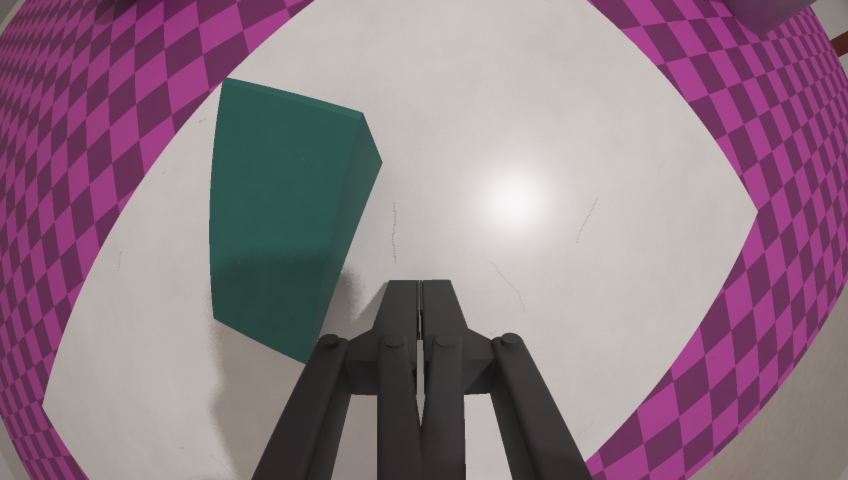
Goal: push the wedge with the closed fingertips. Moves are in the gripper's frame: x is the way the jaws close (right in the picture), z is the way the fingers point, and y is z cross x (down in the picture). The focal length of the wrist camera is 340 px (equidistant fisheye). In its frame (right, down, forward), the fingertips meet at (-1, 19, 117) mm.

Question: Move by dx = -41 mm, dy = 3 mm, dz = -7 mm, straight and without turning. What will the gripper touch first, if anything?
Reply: The wedge

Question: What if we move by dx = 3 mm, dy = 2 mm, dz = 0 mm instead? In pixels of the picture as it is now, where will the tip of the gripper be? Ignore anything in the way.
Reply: (428, 298)

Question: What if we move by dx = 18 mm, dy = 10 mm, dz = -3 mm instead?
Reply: (470, 323)
